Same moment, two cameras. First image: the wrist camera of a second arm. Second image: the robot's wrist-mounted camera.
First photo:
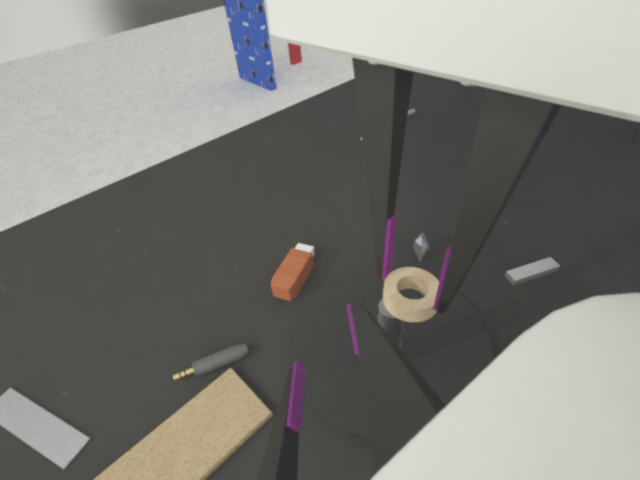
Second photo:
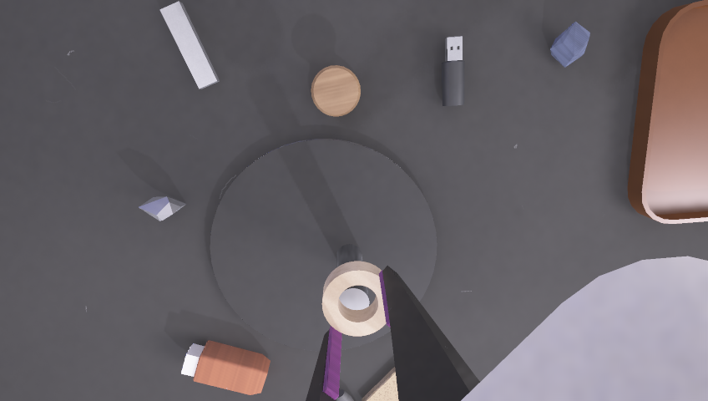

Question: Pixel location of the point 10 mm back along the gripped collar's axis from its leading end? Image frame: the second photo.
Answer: [358, 303]
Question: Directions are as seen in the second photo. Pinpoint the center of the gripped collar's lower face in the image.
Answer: [357, 292]
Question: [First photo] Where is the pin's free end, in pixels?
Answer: [392, 306]
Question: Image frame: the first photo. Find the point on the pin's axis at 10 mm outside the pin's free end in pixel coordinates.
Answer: [392, 295]
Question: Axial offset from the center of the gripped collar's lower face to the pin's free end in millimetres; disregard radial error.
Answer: 7.9 mm
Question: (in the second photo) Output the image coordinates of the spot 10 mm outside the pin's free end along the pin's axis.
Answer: [354, 314]
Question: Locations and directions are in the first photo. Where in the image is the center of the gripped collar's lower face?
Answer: [410, 300]
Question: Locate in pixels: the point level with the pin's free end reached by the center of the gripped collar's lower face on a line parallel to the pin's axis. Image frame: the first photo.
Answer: [409, 309]
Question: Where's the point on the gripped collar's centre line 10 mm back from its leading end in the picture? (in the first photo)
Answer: [412, 287]
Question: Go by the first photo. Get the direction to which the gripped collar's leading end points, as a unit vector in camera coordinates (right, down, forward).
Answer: [0.05, 0.75, 0.66]
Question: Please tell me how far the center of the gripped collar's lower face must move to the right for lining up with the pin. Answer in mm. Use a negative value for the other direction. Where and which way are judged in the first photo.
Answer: -9.5
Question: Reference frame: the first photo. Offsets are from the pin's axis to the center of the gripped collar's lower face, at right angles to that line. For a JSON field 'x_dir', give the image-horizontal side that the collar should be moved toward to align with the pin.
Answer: left
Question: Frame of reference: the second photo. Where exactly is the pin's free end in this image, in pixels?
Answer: [353, 303]
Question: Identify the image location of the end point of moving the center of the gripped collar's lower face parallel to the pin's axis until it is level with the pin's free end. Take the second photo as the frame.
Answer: [356, 284]
